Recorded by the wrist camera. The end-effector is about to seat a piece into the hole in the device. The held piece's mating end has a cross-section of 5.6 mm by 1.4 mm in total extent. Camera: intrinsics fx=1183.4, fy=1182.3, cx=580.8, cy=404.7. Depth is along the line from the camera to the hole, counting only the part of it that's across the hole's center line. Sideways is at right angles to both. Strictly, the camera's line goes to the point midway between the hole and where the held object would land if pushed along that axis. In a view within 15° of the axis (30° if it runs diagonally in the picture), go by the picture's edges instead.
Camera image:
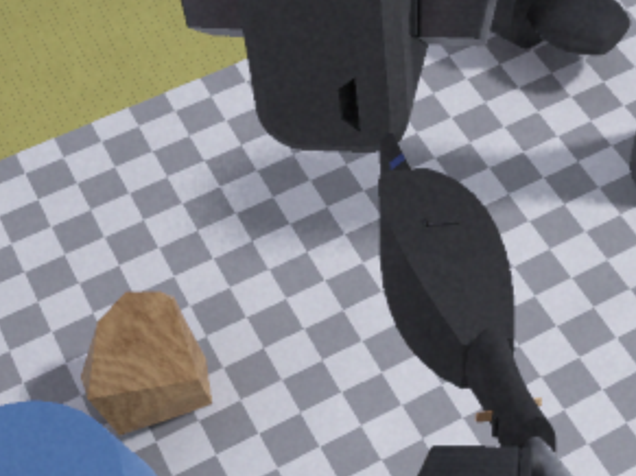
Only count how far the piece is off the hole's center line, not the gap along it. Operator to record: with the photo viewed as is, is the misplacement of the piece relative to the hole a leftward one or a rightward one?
Rightward
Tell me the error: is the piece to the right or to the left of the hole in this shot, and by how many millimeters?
To the right, 5.1 millimeters
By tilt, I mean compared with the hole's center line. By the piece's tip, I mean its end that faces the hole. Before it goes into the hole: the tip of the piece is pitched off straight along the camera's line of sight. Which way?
Away from the lens
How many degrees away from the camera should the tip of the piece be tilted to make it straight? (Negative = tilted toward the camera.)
-8°
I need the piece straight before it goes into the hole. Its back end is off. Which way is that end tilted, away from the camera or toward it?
Toward the camera.
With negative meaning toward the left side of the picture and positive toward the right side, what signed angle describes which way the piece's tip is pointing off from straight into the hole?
-20°
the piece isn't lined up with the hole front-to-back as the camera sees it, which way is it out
back, away from the camera
